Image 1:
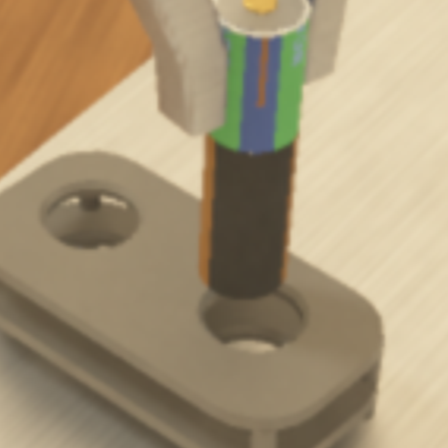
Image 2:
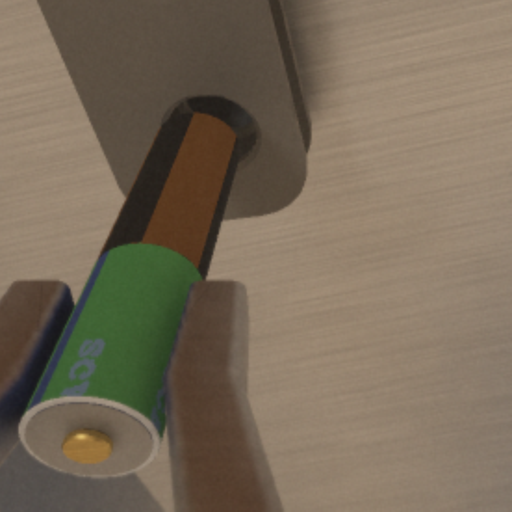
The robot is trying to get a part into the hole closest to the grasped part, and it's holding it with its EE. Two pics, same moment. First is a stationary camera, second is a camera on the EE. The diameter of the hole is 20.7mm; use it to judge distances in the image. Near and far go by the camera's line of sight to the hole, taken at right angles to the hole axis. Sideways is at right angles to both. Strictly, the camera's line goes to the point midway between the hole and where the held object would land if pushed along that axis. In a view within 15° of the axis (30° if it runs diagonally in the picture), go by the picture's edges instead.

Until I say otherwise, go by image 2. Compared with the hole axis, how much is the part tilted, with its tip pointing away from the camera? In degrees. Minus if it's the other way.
0
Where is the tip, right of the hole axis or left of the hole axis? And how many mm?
Left, 1.8 mm
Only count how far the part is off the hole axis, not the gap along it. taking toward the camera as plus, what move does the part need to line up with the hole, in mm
-3.3 mm
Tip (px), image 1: [242, 271]
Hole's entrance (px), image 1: [253, 312]
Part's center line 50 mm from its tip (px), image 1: [255, 71]
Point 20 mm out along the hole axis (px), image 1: [259, 238]
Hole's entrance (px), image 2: [211, 135]
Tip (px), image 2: [198, 146]
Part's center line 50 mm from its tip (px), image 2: [125, 344]
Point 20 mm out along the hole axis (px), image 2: [191, 193]
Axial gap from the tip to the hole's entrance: 9.0 mm
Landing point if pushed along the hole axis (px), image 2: [207, 122]
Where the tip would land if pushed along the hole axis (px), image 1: [240, 303]
